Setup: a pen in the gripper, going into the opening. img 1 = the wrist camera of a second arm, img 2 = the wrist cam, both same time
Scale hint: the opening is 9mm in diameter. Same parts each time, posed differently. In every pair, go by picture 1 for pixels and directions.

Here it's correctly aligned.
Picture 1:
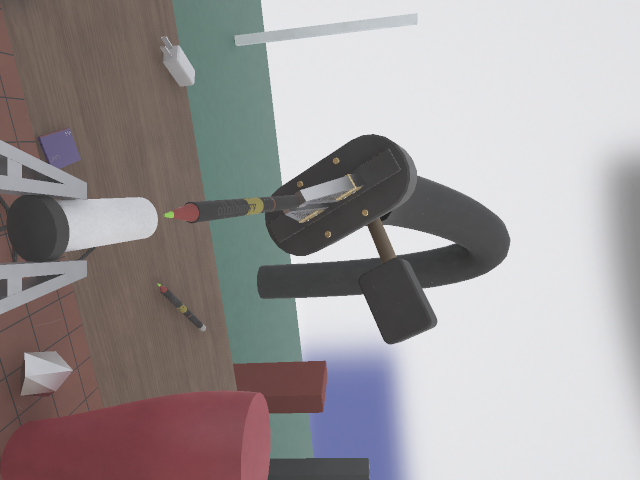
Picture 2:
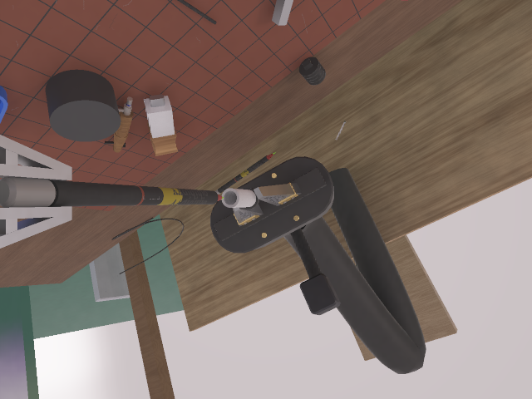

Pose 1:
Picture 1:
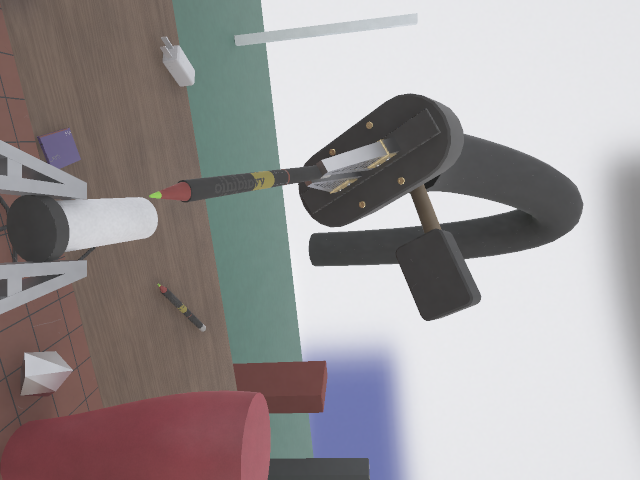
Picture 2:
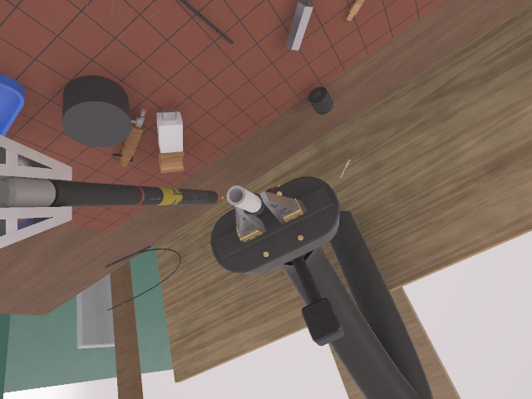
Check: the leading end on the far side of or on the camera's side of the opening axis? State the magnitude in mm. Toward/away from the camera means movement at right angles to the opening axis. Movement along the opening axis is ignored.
Far side, 0.4 mm
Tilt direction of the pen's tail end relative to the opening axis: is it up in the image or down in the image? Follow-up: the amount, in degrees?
Up, 5°
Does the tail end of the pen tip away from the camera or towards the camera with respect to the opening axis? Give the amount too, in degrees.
Towards, 9°
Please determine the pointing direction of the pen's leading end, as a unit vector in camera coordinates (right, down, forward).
[-0.46, 0.21, -0.86]

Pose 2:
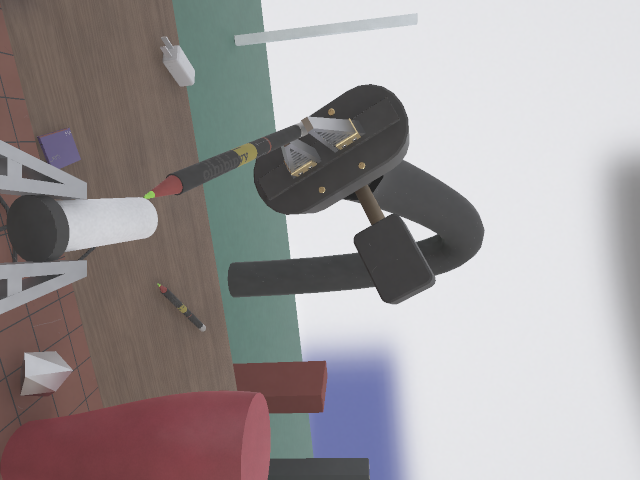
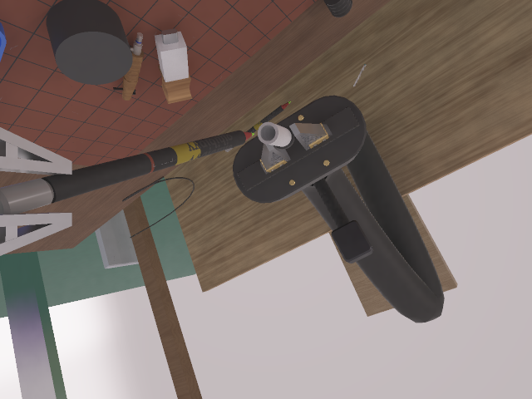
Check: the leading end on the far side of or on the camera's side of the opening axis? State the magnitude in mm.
Far side, 2.6 mm
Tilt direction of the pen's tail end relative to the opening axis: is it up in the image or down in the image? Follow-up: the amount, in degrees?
Up, 16°
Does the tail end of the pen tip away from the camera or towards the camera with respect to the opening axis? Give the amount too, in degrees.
Towards, 5°
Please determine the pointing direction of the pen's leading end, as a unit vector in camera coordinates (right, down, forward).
[-0.37, 0.41, -0.84]
